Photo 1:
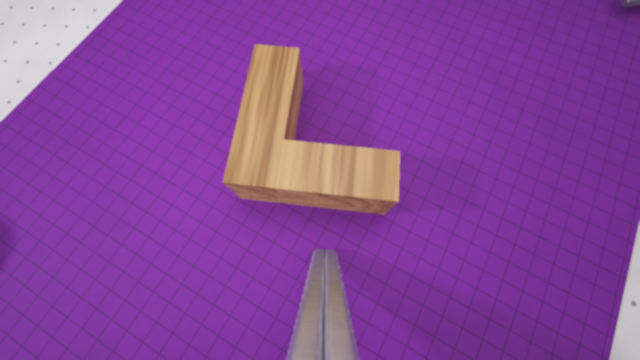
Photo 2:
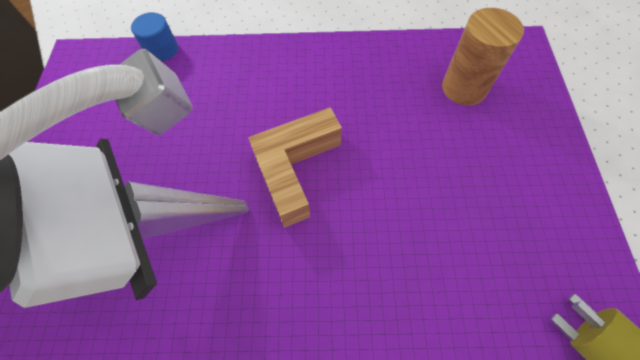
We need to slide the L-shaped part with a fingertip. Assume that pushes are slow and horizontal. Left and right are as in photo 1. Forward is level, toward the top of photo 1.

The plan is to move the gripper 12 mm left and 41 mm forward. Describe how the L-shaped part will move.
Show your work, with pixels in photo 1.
The push goes from (325, 252) to (303, 175).
In photo 1, it goes mostly up.
The center of mass is at (296, 146). Projected to the push's height, it's at (298, 154).
The push's line passes through the center of mass.
Pushing up, through the center of mass, slides it with almost no turn.
Answer: It slides along with almost no turn.

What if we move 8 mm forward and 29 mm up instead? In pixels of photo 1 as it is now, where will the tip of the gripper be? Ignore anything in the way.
(325, 228)

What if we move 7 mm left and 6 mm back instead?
(310, 263)
